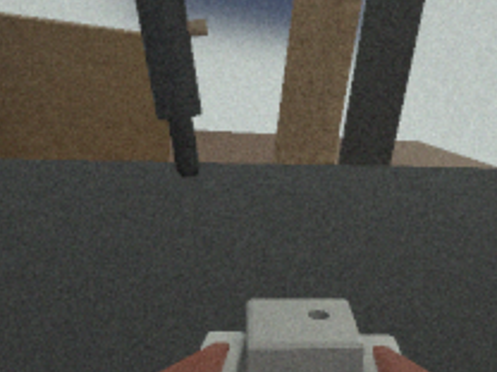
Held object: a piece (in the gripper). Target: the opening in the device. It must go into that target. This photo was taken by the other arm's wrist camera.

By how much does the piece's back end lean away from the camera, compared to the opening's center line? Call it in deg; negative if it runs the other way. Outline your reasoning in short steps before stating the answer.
If it were straight, the piece would be seen about 77° from end-on
It's seen about 79° from end-on
Its back end leans 79 - 77 = 2° away from the camera, so its tip points towards the camera
Final answer: +2

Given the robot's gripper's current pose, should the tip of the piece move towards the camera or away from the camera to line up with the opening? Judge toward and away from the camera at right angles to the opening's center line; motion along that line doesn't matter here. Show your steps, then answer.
Tip at [189, 176], opening at [318, 314]
Gap along the axis ≈ 28.1 mm
Pushed straight in, it lands at [195, 323]
Its miss has a component of 9.9 px towards the camera
Scale that way ≈ 2.34 px/mm
Offset = 9.9 / 2.34 = 4.2 mm
Final answer: away

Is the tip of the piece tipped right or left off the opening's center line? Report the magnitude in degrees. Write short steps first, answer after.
Tip at [189, 176]
20 mm back along its center line: [168, 48]
If it were straight, that would be at [184, 47]
The difference has a component of 16.7 px left
At about 6.55 px/mm, that's 16.7 / 6.55 = 2.5 mm
Its back end leans asin(2.5 / 20) = 7° that way, so its tip points right
Final answer: right, 7°
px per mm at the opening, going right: 5.0
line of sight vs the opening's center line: 64°
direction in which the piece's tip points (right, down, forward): [0.09, 0.91, 0.40]
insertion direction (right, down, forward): [-0.04, 0.91, 0.42]
